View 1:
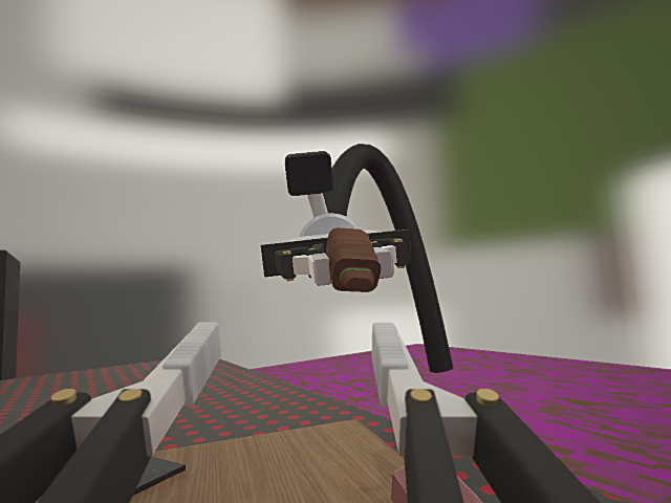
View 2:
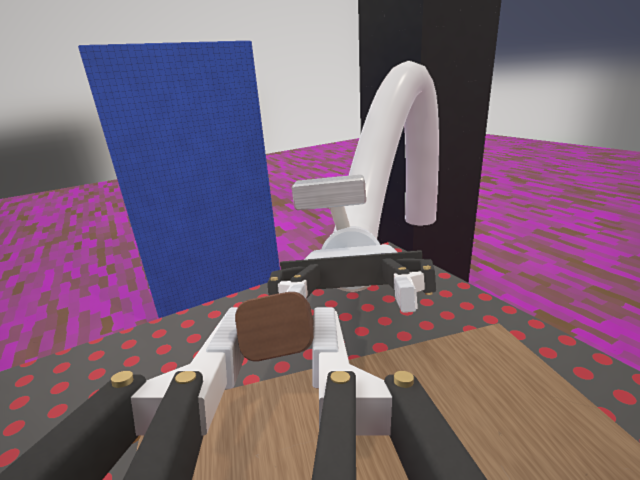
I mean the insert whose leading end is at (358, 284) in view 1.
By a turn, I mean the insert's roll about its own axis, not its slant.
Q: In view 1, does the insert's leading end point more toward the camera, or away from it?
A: toward

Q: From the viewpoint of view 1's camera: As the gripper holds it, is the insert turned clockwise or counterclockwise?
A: clockwise

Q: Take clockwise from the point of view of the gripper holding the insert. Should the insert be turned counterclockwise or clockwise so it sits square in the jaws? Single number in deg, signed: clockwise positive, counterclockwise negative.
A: 11
